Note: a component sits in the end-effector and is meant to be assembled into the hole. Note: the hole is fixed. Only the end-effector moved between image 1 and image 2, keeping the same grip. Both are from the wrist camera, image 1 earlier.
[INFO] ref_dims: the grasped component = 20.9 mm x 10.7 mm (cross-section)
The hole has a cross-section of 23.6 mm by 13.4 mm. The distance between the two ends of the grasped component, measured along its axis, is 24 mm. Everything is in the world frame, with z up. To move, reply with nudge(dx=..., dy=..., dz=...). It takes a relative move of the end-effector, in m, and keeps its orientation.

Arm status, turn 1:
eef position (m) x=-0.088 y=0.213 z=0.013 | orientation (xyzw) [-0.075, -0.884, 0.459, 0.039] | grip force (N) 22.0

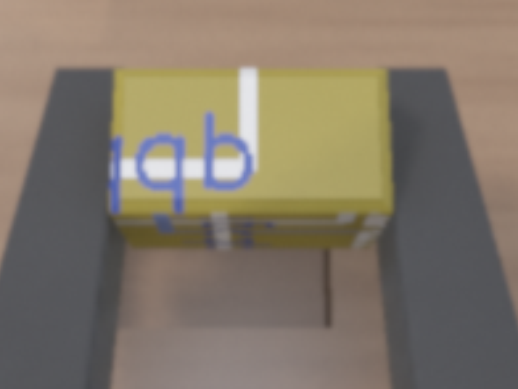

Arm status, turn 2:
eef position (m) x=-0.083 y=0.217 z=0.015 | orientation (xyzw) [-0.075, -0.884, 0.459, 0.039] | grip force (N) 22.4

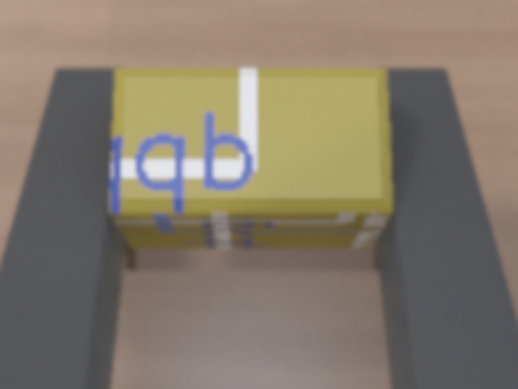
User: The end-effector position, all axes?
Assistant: x=-0.083 y=0.217 z=0.015
